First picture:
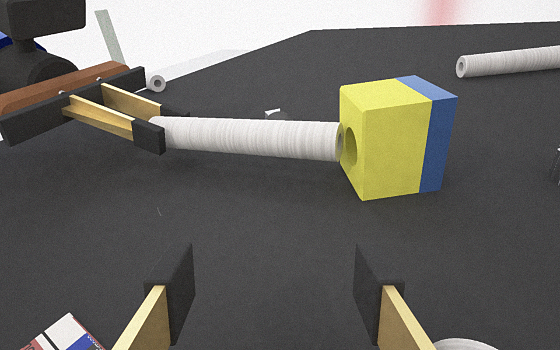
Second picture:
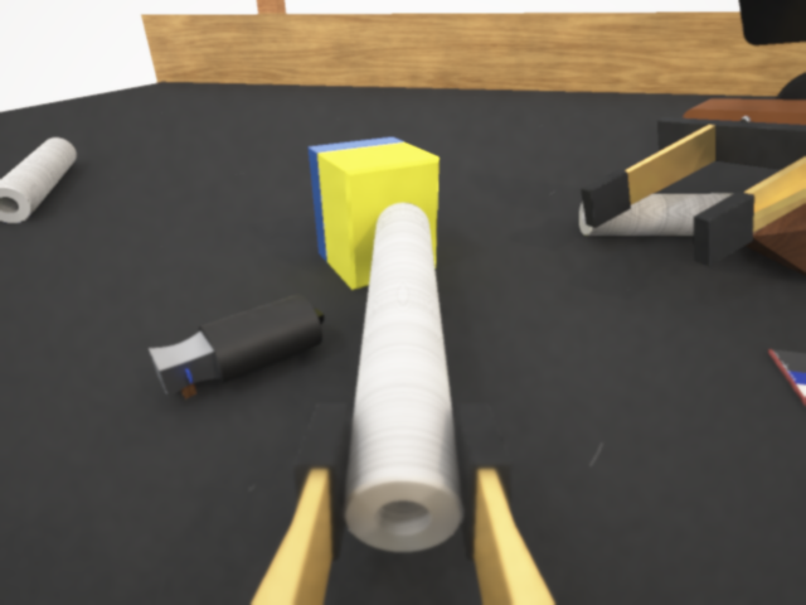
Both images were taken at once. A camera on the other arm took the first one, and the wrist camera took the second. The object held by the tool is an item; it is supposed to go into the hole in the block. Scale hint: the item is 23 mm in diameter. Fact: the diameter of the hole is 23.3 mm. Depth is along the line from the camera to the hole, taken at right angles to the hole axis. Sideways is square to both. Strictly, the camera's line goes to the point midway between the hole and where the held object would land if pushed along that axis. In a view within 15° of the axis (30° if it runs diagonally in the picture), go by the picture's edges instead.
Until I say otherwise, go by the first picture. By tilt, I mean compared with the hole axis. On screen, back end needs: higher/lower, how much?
Lower, 12°
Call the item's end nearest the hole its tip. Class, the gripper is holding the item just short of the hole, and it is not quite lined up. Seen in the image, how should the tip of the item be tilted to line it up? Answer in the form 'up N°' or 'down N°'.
up 12°
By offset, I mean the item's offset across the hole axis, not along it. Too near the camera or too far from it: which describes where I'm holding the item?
Too far from it.
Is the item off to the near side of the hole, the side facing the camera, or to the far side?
far
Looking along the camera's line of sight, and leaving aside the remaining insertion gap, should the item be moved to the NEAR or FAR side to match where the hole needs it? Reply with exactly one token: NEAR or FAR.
NEAR
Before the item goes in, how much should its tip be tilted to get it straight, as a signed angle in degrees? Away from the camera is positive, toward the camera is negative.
+25°
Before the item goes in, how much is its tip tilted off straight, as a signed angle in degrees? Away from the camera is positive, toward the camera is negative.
-25°
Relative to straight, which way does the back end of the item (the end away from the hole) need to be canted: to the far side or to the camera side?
Camera side
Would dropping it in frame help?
Yes
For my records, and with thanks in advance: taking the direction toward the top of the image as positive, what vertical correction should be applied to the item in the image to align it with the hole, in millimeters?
-3.6 mm
